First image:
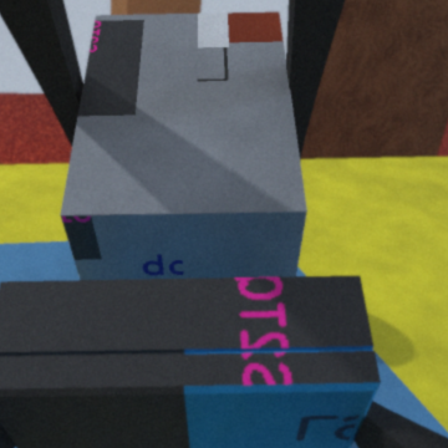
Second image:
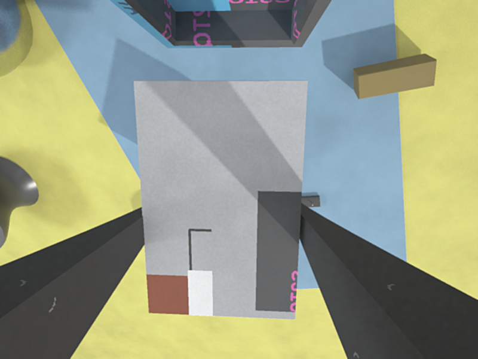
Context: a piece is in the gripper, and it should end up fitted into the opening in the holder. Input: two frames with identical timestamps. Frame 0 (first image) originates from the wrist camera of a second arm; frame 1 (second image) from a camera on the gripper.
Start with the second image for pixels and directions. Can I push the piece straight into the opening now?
Yes. It's lined up and straight, so push it straight in.

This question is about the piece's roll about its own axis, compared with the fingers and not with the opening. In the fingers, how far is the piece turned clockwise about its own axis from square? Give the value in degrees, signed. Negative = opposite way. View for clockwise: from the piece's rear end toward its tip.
-3
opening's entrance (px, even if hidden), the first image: (188, 370)
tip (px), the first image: (189, 290)
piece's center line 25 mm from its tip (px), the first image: (189, 220)
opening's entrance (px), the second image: (227, 25)
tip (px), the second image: (227, 89)
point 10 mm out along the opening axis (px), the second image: (227, 53)
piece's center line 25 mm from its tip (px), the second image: (227, 152)
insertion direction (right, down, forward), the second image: [0.01, -0.98, -0.20]
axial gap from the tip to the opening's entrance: 23.5 mm
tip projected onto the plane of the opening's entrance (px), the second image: (227, 25)
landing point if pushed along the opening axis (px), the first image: (188, 370)
